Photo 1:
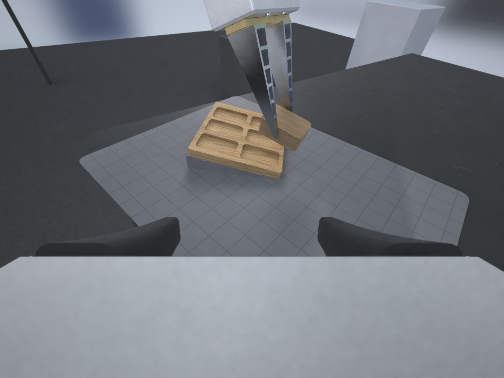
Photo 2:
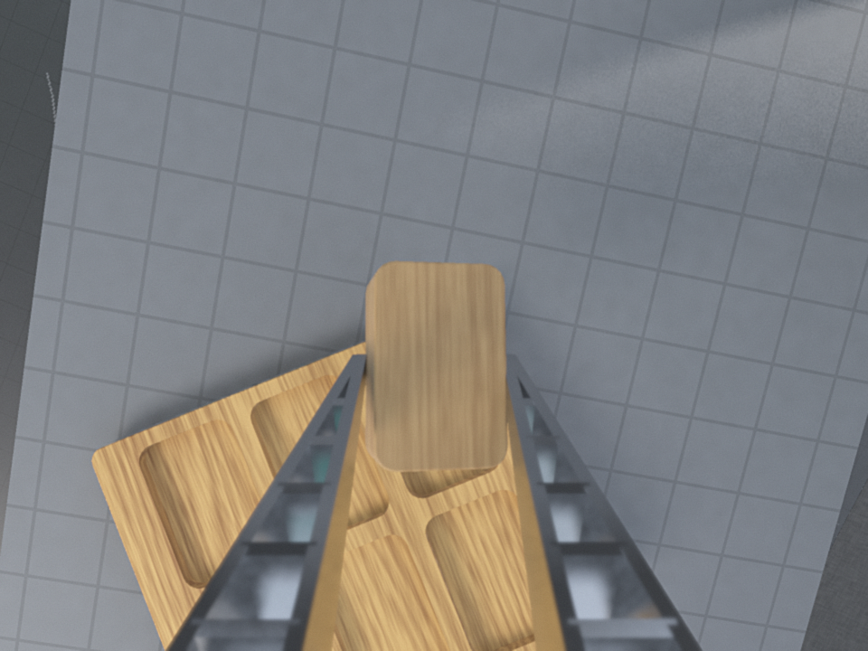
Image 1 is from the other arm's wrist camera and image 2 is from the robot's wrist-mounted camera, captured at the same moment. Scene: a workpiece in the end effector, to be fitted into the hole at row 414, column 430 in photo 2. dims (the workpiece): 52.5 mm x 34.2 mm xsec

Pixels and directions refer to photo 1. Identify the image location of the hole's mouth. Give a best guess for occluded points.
(260, 155)

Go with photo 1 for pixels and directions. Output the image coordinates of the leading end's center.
(281, 134)

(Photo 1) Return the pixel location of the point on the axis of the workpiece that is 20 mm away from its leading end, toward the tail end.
(286, 121)

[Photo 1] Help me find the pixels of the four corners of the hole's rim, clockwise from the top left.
(243, 143), (279, 152), (278, 168), (239, 157)

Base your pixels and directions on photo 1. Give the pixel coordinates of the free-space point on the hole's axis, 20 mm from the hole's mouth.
(263, 143)

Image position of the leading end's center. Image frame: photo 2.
(425, 366)

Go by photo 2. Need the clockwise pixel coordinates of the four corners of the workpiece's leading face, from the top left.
(367, 276), (480, 279), (482, 456), (366, 460)

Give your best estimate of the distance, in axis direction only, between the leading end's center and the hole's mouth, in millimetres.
42.7 mm

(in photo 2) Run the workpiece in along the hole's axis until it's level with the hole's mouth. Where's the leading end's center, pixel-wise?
(426, 361)

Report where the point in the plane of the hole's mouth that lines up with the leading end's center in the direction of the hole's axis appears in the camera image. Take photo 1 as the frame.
(272, 160)

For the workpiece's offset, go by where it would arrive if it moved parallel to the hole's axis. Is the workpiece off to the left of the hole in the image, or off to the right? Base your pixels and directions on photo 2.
It's off to the left.

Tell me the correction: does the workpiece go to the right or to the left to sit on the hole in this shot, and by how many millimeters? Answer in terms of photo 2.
To the right, 1.4 millimeters

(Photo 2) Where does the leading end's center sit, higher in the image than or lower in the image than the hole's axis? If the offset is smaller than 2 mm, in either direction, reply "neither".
Higher

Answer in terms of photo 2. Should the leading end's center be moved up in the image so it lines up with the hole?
No

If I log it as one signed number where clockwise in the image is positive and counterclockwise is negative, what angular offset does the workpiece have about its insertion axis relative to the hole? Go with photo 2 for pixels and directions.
22°

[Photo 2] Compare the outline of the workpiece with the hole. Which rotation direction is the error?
Clockwise

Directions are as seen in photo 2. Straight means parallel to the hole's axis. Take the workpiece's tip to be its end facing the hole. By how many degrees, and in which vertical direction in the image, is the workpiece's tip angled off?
4° down

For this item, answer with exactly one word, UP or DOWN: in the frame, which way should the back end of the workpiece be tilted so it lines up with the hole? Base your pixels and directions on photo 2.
DOWN

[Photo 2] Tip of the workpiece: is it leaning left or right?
Left.

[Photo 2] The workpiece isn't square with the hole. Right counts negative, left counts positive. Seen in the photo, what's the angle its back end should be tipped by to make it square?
12°
